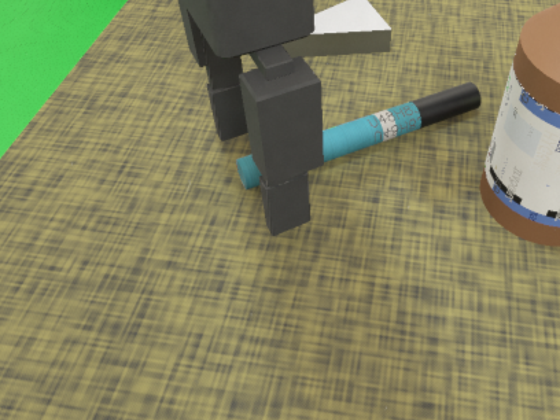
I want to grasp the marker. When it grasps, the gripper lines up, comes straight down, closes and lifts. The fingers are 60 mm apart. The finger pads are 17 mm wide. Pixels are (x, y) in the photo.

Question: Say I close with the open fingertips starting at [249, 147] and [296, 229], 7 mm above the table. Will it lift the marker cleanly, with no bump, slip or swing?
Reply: Yes
